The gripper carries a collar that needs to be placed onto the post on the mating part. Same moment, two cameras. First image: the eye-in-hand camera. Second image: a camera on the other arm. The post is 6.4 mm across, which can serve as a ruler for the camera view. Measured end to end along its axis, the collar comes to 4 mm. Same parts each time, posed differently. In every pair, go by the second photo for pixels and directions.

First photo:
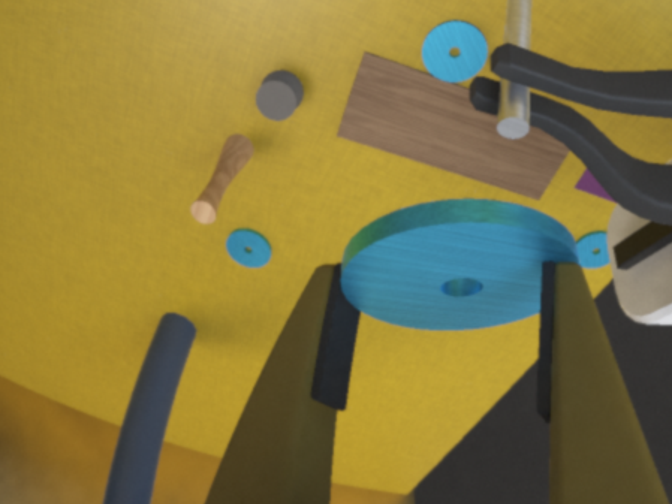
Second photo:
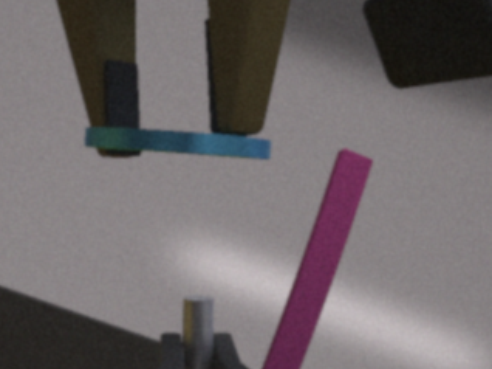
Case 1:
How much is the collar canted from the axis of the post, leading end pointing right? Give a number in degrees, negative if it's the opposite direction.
-4

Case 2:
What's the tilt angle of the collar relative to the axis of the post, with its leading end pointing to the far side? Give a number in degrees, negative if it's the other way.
5
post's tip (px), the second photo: (198, 298)
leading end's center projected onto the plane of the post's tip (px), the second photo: (176, 292)
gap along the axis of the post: 30.0 mm

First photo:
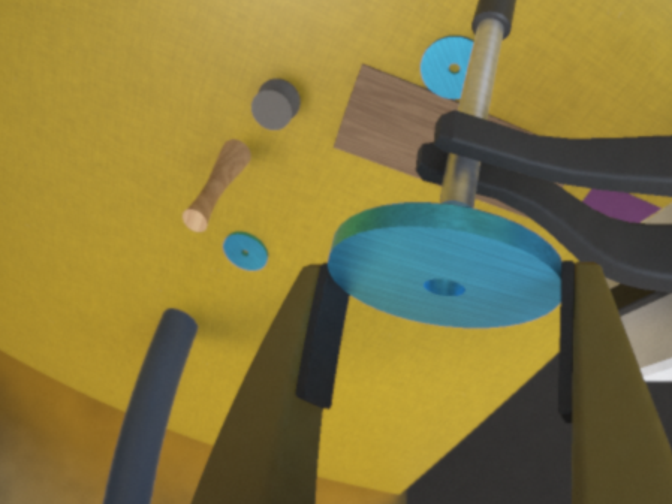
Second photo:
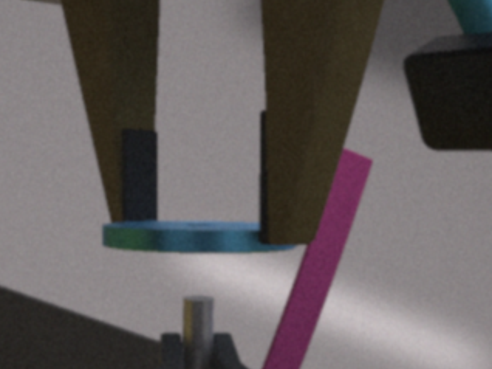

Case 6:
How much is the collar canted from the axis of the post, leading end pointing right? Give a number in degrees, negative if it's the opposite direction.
0

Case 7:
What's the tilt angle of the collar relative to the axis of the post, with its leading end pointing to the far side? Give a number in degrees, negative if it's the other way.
0
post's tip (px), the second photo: (198, 298)
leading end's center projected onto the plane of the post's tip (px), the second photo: (198, 298)
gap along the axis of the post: 10.9 mm

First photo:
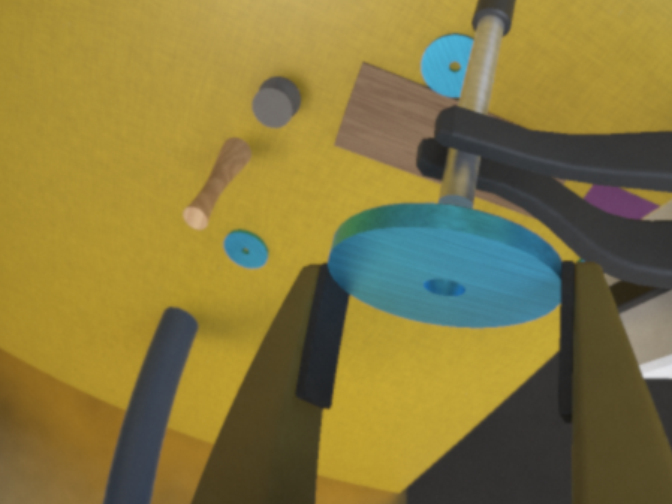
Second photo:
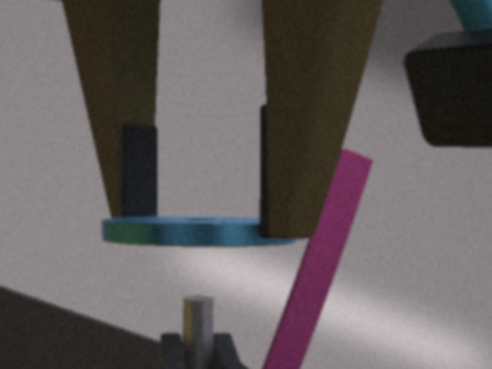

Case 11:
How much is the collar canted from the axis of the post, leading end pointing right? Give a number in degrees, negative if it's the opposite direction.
0

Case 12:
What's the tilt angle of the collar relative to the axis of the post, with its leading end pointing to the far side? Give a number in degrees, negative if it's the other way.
0
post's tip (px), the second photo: (198, 298)
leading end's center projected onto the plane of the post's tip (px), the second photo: (198, 298)
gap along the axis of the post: 12.0 mm

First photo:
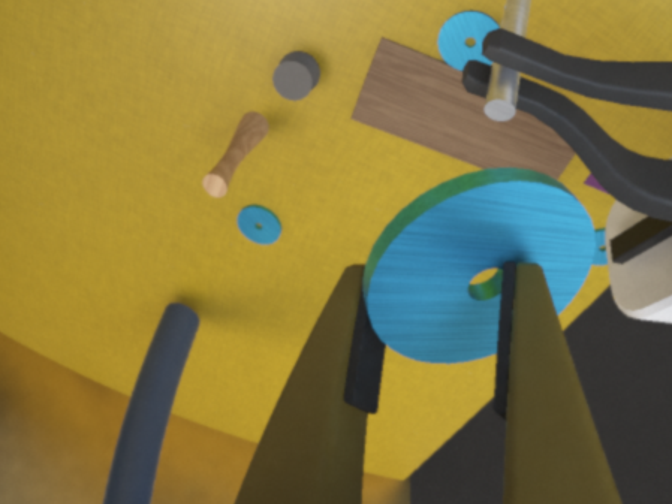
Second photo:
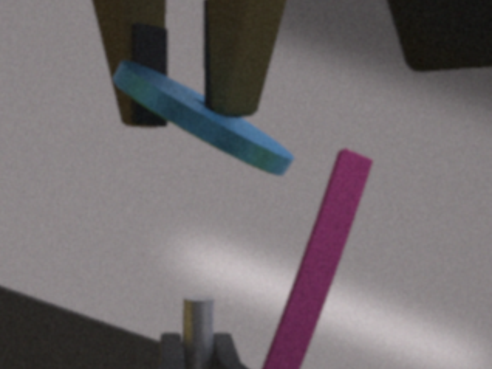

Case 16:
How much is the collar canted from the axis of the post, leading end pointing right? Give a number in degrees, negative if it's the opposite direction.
-29

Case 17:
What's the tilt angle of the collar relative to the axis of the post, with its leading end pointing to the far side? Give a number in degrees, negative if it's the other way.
14
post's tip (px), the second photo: (198, 298)
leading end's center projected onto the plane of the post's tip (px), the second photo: (198, 298)
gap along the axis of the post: 35.1 mm

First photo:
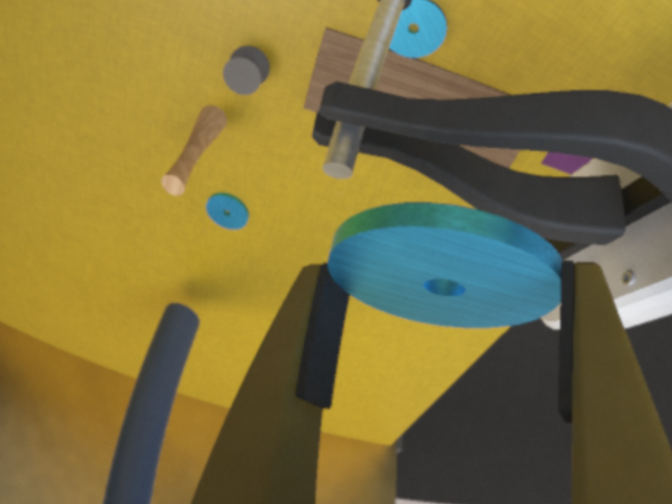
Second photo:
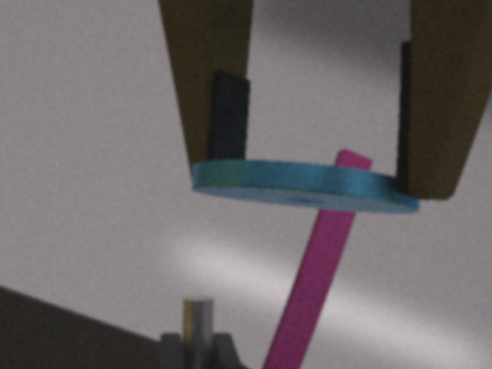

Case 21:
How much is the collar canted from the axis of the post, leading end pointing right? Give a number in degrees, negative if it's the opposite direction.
-4

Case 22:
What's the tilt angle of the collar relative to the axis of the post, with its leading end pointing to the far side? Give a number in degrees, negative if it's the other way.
-4
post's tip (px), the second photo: (198, 298)
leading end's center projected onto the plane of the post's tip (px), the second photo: (301, 317)
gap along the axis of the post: 20.2 mm

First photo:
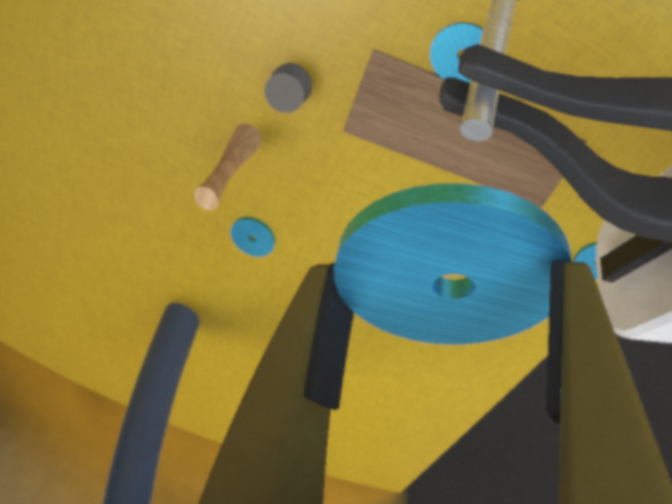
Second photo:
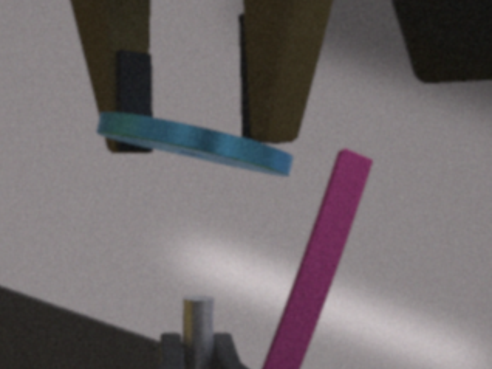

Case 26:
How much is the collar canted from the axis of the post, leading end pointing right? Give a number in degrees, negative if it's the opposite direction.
-12

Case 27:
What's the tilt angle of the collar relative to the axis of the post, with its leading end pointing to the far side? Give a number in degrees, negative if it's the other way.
1
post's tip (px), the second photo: (198, 298)
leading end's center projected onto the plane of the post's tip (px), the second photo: (191, 298)
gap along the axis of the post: 29.0 mm
